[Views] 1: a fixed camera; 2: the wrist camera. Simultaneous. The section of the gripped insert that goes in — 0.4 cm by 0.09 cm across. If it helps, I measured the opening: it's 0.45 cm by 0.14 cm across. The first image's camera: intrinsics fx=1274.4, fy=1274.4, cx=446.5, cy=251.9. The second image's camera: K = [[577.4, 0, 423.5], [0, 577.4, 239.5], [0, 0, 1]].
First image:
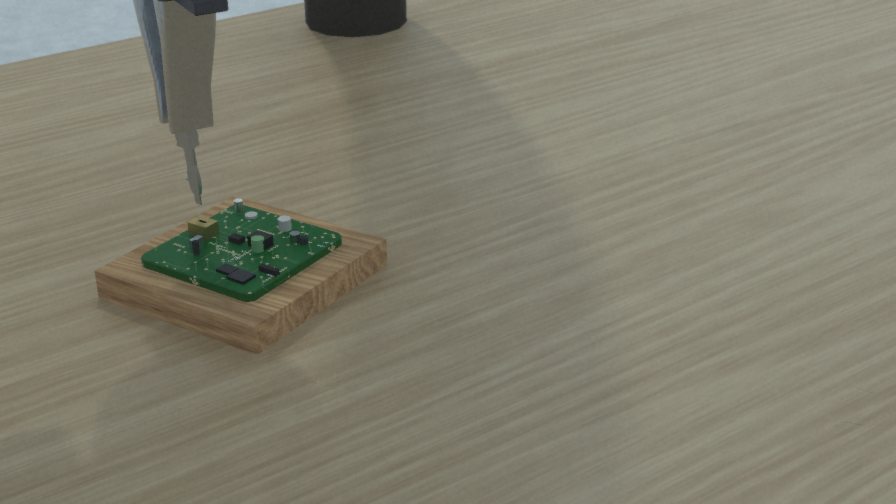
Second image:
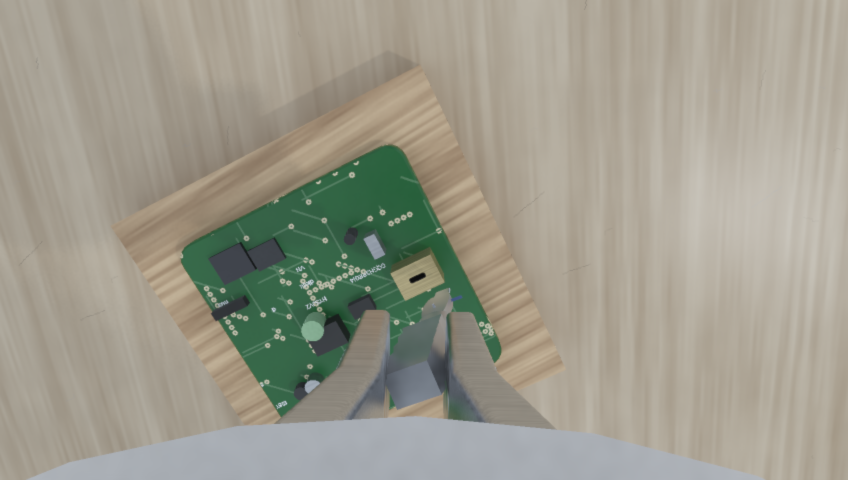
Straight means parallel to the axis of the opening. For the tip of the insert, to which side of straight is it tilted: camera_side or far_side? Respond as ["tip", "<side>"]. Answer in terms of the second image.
["tip", "far_side"]

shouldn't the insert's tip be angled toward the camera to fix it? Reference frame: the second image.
yes

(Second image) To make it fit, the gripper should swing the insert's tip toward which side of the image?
Left

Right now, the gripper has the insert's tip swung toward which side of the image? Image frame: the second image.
Right

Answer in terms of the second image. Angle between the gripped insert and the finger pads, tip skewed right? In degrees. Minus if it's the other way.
7

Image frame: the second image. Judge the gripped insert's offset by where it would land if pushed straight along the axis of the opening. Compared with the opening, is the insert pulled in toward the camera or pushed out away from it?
Pushed out

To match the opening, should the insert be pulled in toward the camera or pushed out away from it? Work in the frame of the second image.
Pulled in

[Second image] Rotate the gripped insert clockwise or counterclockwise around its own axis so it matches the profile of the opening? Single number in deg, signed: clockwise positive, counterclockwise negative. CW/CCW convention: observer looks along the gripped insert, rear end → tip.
-3

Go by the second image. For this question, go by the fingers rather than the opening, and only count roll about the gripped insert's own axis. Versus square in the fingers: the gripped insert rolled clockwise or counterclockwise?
counterclockwise
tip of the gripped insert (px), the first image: (198,203)
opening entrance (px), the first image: (202,221)
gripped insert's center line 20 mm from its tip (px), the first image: (192,169)
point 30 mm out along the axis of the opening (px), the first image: (196,164)
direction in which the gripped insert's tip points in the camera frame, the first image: [0.03, 0.80, 0.59]
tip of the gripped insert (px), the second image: (443,291)
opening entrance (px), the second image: (417,277)
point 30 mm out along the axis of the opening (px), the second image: (416,325)
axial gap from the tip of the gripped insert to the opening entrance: 6.6 mm
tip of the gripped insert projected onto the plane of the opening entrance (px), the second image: (442,282)
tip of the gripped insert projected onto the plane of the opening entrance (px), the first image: (200,215)
